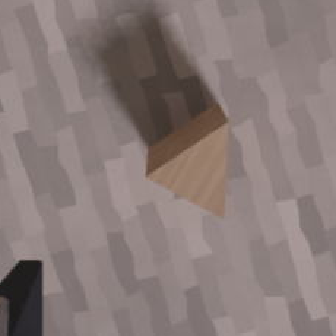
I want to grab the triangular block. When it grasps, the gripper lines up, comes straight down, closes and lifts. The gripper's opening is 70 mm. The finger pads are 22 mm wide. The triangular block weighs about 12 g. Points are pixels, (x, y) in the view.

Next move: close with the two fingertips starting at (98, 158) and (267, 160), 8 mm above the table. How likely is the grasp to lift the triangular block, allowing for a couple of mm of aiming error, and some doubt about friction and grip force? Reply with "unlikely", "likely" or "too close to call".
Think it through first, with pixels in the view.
Way in: clear.
The fingers overlap it by 29 mm from their tips.
Width at the pads: 30 mm
Once gripped, the pads press on it head-on.
Weight: about 12 g
Center of mass: (196, 158), 4 mm horizontally from the middle of where it's gripped
The pads can hold that.
Answer: likely
